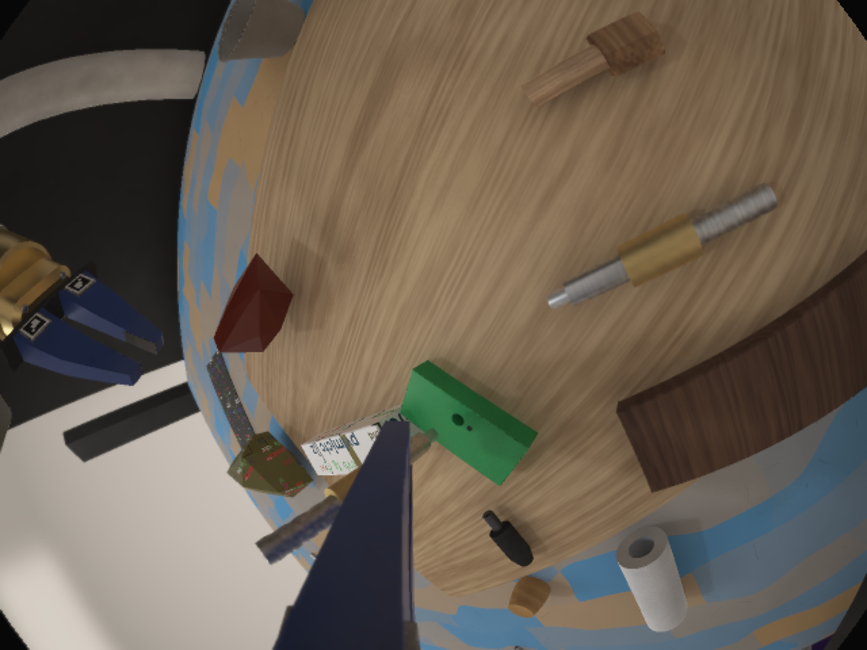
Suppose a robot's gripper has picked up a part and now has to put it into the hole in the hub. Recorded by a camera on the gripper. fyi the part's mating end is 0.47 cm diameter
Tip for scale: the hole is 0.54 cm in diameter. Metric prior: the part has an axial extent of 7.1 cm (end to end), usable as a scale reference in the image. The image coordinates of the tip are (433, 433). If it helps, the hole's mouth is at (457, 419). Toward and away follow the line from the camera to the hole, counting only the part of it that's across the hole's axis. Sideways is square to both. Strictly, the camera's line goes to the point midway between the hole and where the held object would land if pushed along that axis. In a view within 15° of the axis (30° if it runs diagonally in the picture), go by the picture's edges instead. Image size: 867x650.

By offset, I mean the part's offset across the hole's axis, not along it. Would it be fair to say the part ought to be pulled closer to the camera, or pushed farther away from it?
pulled
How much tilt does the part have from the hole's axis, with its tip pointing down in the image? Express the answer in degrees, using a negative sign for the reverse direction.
2
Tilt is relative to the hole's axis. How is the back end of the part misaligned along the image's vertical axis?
Tilted up
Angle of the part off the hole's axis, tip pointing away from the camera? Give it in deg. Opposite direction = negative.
0
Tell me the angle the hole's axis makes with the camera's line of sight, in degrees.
45°
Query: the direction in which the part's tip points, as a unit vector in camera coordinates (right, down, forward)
[0.60, -0.25, 0.76]
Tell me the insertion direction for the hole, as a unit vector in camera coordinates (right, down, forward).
[0.58, -0.26, 0.77]
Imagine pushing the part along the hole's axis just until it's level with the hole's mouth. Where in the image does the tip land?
(446, 422)
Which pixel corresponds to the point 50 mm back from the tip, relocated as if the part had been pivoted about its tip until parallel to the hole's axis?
(327, 518)
